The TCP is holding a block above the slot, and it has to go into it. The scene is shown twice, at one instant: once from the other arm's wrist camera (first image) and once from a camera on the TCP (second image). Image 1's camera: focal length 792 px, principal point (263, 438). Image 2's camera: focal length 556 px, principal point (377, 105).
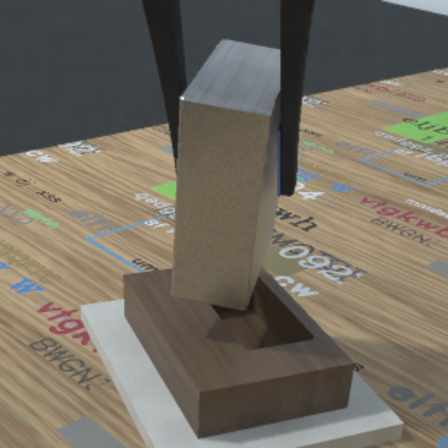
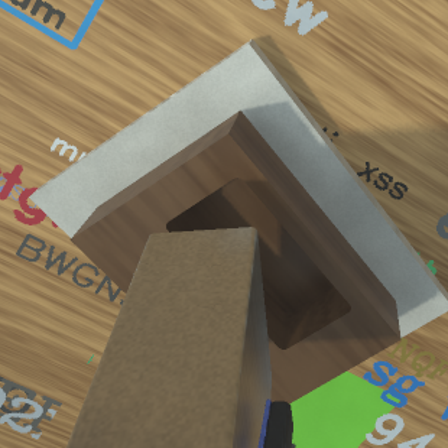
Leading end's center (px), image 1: (225, 263)
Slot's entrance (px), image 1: (250, 307)
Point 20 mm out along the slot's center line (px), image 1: (253, 258)
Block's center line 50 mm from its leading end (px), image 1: (238, 128)
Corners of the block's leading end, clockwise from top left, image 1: (208, 221), (272, 234), (244, 311), (172, 296)
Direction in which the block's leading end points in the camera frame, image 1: [-0.12, 0.72, 0.69]
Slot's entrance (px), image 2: (262, 269)
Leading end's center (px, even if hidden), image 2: (215, 312)
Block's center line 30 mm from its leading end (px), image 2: (196, 415)
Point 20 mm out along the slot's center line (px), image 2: (251, 315)
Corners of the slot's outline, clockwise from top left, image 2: (162, 225), (239, 175), (353, 309), (282, 351)
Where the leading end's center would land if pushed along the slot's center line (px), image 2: (228, 273)
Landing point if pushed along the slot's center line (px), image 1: (223, 305)
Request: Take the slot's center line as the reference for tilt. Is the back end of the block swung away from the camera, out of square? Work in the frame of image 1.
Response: No
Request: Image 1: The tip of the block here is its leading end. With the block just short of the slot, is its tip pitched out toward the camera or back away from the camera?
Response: Back away from the camera
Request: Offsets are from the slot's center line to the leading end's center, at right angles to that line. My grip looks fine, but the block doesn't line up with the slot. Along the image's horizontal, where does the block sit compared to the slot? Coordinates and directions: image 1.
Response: To the left of it.
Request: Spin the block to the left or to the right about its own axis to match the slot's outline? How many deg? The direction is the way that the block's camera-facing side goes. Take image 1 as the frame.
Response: Right, 34 degrees
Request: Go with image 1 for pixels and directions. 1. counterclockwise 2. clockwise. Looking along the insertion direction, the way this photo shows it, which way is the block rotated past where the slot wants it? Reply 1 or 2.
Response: 2
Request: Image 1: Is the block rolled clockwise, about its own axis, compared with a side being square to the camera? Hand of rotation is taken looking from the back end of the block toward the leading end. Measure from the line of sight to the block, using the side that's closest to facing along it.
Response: Yes
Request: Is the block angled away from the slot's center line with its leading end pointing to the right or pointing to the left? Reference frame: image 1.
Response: Left
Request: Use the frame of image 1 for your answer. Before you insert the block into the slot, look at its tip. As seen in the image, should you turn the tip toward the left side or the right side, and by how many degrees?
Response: The right side, 3 degrees
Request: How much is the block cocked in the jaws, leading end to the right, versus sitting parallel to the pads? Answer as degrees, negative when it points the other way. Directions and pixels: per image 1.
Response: -7
